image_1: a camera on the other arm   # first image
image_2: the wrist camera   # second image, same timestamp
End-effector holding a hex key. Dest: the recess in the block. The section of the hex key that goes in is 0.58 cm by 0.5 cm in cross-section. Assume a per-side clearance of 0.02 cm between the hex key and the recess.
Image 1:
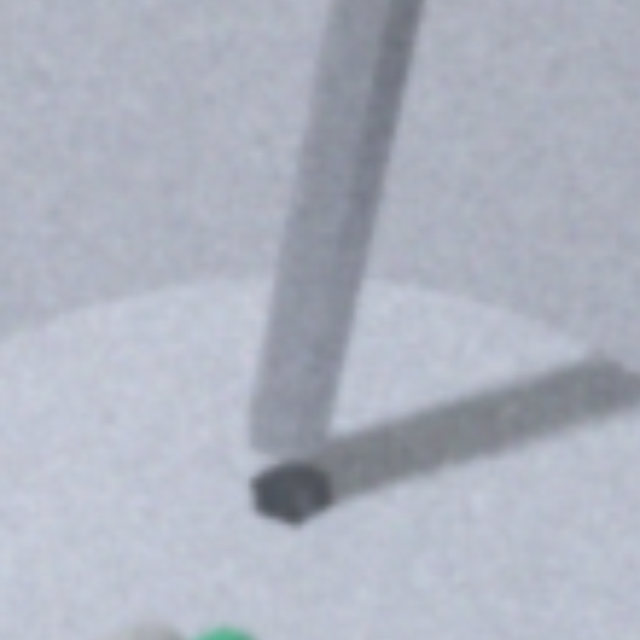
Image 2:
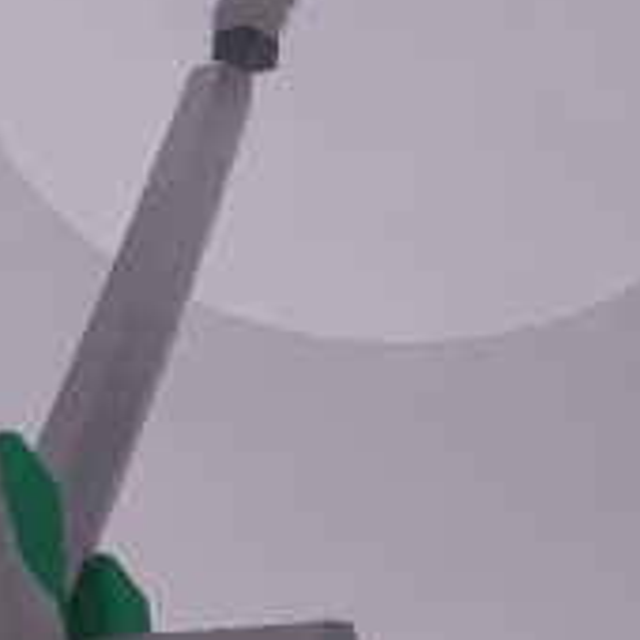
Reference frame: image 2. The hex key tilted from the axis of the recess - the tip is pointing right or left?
Right
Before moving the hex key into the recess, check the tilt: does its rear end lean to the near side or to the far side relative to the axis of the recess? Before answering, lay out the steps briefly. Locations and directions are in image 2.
Tip at (222, 86)
30 mm back along its center line: (122, 356)
If it were straight, that would be at (139, 415)
The difference has a component of 43.7 px to the near side
At about 7.3 px/mm, that's 43.7 / 7.3 = 6.0 mm
Its rear end leans asin(6.0 / 30) = 12° that way, so its tip points to the far side
So: Near side
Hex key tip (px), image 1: (284, 439)
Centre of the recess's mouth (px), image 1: (292, 492)
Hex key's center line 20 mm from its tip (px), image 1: (335, 196)
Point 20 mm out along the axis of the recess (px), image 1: (300, 283)
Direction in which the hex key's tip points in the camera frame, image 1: [-0.23, 0.83, 0.51]
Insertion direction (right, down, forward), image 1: [-0.11, 0.75, 0.66]
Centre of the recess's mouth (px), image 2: (244, 51)
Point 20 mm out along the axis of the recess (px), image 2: (199, 248)
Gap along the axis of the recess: 4.3 mm
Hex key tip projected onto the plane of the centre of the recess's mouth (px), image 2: (230, 48)
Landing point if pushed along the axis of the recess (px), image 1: (283, 481)
